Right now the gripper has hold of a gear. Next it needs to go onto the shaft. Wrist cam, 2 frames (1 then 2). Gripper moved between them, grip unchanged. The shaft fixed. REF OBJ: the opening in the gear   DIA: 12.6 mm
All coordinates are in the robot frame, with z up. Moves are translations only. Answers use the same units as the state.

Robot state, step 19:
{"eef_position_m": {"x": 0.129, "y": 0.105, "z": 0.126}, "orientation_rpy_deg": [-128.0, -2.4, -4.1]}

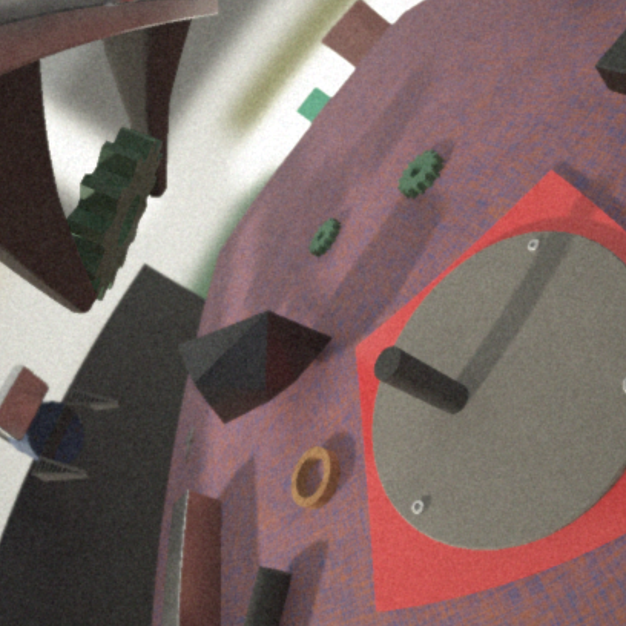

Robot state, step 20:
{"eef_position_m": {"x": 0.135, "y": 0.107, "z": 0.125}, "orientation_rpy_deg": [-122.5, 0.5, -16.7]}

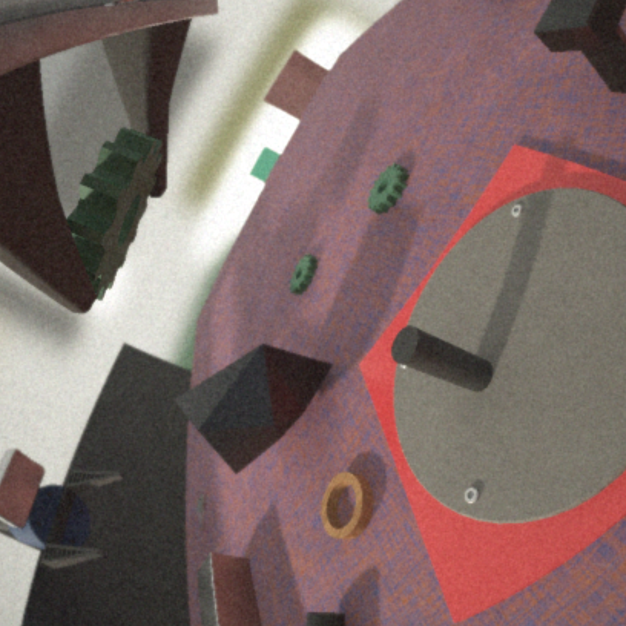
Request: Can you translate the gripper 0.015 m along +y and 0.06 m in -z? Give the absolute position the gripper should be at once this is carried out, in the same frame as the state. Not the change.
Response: {"x": 0.135, "y": 0.122, "z": 0.065}

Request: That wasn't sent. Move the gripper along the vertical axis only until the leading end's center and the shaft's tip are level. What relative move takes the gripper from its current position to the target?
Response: {"x": 0.000, "y": 0.000, "z": -0.081}
